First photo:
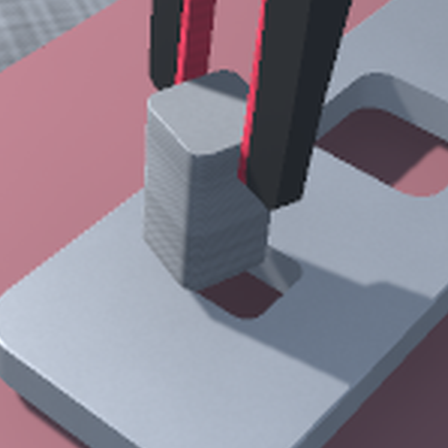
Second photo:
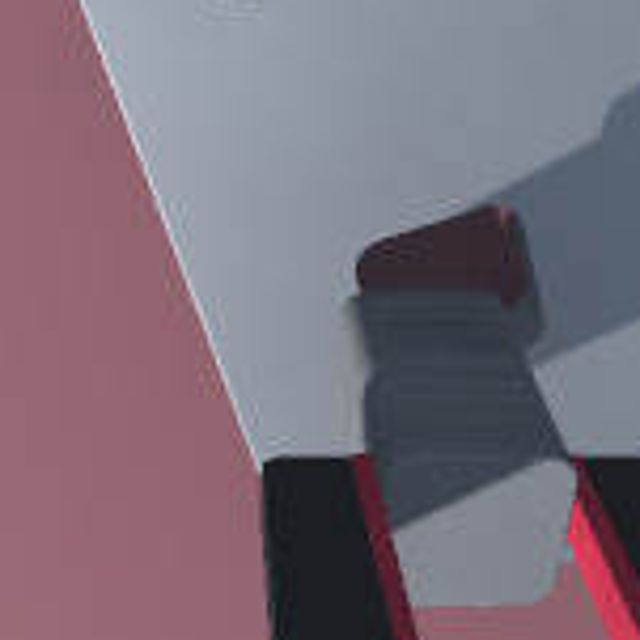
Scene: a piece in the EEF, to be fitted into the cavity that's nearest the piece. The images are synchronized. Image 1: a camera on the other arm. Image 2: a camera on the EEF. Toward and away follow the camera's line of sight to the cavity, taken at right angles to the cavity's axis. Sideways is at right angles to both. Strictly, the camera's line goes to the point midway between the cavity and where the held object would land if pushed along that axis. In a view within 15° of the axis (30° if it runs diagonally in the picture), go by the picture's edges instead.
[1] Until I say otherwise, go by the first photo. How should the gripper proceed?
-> Tilt the piece's rear end 2° to the far side, pivoting on its tip. Roll it 20° counterclockwise, as seen from its rear end. Shift the piece 6 mm right. Then slide it straight in.
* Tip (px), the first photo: x=203, y=245
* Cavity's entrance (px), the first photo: x=238, y=271
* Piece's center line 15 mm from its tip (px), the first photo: x=209, y=170
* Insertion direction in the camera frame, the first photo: [-0.03, 0.77, 0.64]
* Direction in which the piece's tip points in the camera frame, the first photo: [0.00, 0.75, 0.66]
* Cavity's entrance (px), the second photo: x=450, y=296
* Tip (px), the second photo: x=415, y=358
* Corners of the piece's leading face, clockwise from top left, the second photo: x=342, y=289, x=506, y=288, x=482, y=424, x=329, y=425
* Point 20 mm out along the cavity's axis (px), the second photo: x=496, y=408
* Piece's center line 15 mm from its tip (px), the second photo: x=446, y=453
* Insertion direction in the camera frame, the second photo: [0.00, -0.55, 0.84]
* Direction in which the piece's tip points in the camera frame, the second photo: [-0.01, -0.58, 0.81]
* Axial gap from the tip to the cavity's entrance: 4 mm
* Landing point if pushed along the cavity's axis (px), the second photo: x=407, y=338
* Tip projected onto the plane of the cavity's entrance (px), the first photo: x=201, y=265
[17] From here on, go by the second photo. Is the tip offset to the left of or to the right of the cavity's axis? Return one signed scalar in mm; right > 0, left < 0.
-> -5
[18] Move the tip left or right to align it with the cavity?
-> Right
